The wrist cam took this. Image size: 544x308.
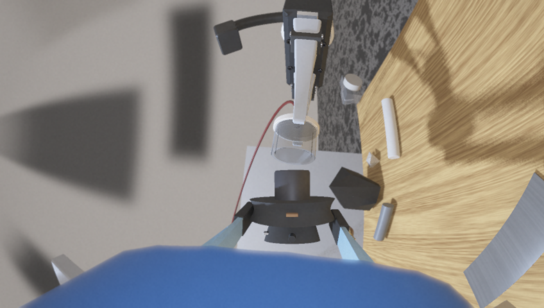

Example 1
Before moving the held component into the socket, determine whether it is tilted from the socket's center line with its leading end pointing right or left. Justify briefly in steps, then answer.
Leading end at (292, 170)
30 mm back along its center line: (292, 215)
If it were straight, that would be at (286, 215)
The difference has a component of 6.3 px right
At about 1.54 px/mm, that's 6.3 / 1.54 = 4.1 mm
Its back end leans asin(4.1 / 30) = 8° that way, so its leading end points left
Answer: left
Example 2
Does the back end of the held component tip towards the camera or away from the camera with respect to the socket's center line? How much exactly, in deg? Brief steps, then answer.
If it were straight, the held component would be seen about 70° from end-on
It's seen about 87° from end-on
Its back end leans 87 - 70 = 17° away from the camera, so its leading end points towards the camera
Answer: 17° away
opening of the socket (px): (292, 156)
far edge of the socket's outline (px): (292, 163)
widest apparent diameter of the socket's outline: 37 px
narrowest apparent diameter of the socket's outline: 15 px
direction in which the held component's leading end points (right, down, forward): [0.00, -0.99, 0.14]
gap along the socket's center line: 8.9 mm
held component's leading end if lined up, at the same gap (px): (291, 168)
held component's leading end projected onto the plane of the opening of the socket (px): (293, 158)
